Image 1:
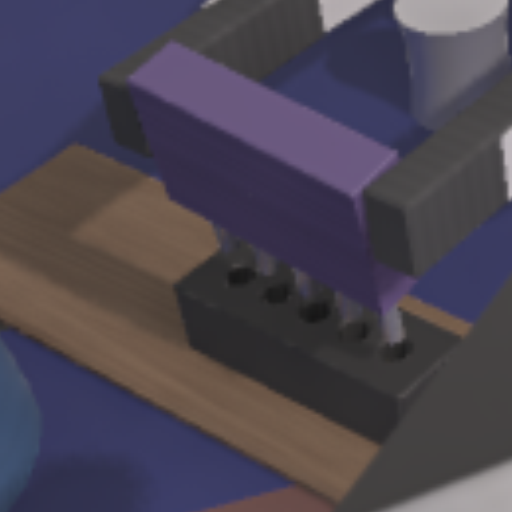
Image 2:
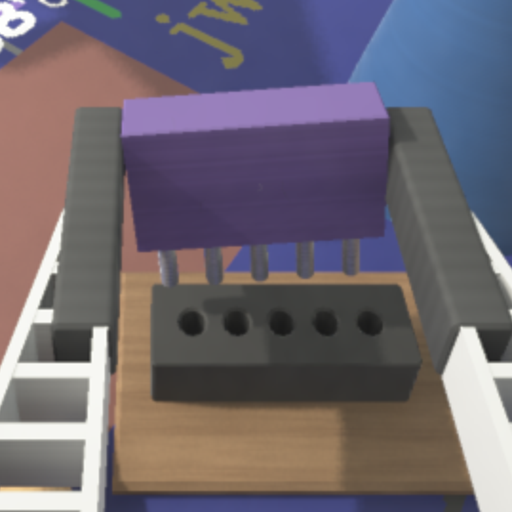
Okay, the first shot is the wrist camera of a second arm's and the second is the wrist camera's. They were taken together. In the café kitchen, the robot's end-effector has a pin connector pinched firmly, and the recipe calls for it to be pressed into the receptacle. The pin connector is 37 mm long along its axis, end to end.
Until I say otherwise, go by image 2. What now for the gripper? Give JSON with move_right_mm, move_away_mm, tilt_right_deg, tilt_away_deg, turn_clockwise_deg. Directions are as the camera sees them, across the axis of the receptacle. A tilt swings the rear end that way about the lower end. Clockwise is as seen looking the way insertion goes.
{"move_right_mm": 4.9, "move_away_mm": -2.5, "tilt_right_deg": 7, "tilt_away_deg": -7, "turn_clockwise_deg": 0}
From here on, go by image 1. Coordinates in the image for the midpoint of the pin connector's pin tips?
(309, 288)
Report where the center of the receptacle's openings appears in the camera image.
(315, 310)
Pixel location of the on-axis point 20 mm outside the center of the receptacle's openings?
(293, 206)
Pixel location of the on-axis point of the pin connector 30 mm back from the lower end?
(268, 149)
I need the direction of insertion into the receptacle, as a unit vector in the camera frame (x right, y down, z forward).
[0.06, 0.82, 0.57]
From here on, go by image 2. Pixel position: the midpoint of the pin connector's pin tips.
(259, 274)
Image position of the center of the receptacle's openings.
(281, 321)
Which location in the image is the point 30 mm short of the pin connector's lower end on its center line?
(252, 141)
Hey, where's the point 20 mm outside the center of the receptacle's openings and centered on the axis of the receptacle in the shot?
(292, 255)
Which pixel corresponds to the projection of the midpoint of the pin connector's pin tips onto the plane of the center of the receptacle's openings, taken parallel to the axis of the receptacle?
(256, 302)
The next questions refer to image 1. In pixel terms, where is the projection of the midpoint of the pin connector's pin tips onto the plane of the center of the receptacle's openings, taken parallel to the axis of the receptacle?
(318, 333)
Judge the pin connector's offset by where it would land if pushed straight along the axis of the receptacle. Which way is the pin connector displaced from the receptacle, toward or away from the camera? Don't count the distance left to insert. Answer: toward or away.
toward
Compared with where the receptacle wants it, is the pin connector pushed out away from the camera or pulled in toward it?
Pulled in
